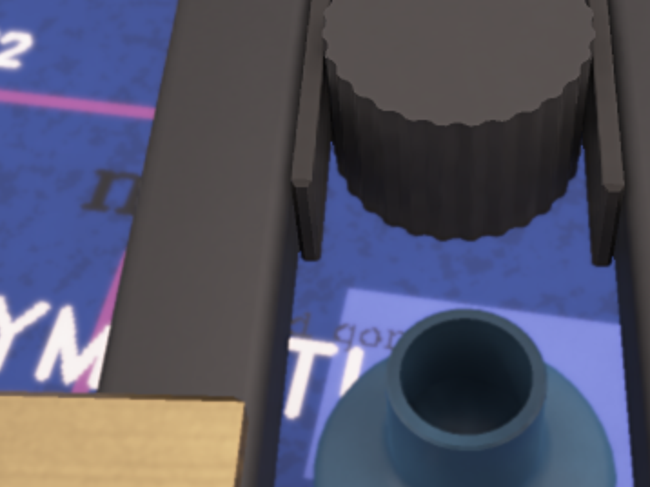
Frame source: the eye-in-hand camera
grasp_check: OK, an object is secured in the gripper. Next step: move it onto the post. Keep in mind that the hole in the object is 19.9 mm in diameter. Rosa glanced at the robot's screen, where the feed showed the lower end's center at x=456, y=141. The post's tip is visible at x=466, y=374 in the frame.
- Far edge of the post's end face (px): x=466, y=306
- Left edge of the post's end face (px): x=385, y=372
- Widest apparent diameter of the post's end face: 163 px
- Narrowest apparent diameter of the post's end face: 142 px
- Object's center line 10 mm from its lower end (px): x=457, y=70
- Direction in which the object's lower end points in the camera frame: [0.04, 0.67, 0.75]
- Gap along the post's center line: 37.8 mm
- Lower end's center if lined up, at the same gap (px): x=470, y=169
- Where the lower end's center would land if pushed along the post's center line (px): x=454, y=348
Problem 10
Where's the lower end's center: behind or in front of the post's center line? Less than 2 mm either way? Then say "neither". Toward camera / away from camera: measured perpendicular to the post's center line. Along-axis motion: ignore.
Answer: Behind
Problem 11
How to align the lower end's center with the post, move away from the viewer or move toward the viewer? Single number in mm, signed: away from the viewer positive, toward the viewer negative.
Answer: -3.4
